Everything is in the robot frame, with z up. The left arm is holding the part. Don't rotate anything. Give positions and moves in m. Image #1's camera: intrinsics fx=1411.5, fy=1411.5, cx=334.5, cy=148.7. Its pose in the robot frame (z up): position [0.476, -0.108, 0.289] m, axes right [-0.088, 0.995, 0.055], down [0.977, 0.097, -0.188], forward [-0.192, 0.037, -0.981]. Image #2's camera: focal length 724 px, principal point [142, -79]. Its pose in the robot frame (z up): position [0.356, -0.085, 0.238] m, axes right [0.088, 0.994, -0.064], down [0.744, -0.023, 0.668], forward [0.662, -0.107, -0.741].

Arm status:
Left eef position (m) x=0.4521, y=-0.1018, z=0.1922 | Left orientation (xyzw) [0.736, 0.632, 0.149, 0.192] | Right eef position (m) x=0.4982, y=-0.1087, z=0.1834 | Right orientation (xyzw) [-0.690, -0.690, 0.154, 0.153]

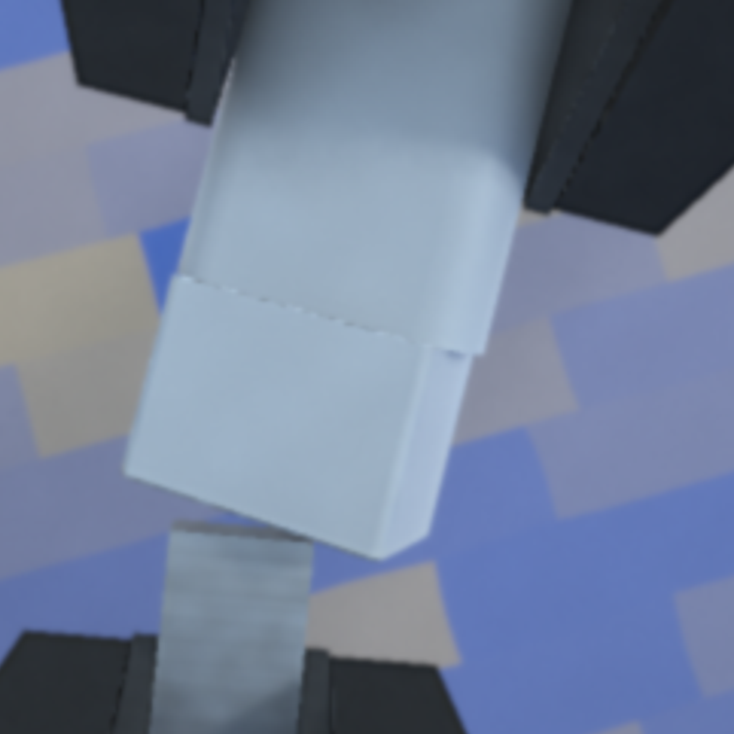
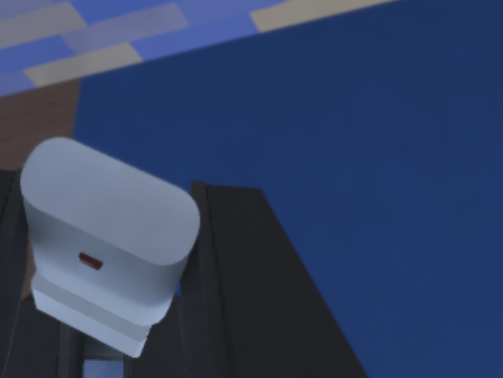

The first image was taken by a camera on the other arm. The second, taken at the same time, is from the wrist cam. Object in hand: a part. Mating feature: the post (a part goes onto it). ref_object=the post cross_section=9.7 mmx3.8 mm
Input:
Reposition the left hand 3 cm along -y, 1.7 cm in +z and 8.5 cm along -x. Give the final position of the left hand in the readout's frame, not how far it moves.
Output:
x=0.3671, y=-0.1318, z=0.2092

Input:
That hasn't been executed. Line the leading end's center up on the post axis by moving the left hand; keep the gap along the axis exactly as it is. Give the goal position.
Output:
x=0.4521, y=-0.1040, z=0.1920
